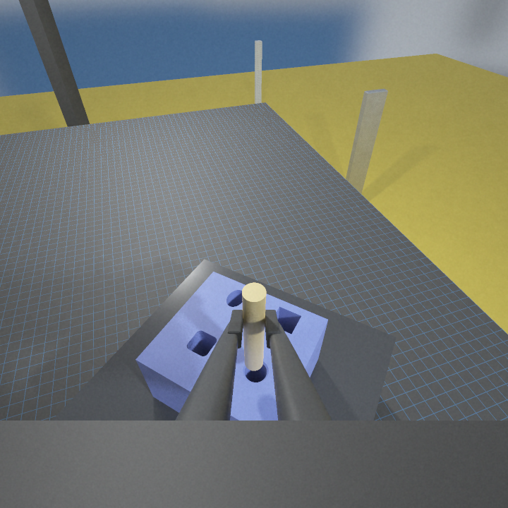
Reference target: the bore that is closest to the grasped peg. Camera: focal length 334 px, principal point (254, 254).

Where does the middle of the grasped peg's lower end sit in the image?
(253, 361)

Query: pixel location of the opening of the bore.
(255, 370)

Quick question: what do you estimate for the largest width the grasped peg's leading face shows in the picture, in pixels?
19 px

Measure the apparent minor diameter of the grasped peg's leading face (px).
17 px

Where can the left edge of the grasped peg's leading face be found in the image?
(244, 361)

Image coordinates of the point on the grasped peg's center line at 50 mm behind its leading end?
(254, 312)

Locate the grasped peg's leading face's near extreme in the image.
(253, 370)

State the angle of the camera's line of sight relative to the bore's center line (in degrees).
28°

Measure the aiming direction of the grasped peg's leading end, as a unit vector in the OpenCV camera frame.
[0.00, 0.70, 0.71]

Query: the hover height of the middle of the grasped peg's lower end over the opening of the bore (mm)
10.8 mm

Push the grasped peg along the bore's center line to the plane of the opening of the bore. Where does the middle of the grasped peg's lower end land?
(253, 371)

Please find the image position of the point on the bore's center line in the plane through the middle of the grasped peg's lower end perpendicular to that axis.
(255, 361)

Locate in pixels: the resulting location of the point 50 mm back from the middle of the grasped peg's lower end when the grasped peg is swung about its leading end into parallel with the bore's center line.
(253, 309)

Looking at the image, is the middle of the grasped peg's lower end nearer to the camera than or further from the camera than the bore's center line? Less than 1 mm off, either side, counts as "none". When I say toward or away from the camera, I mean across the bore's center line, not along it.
none

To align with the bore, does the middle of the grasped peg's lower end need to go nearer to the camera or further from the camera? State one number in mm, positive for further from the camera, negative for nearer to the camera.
0.1

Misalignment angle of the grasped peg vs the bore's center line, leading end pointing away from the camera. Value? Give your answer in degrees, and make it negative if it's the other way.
2

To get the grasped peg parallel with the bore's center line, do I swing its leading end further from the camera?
no
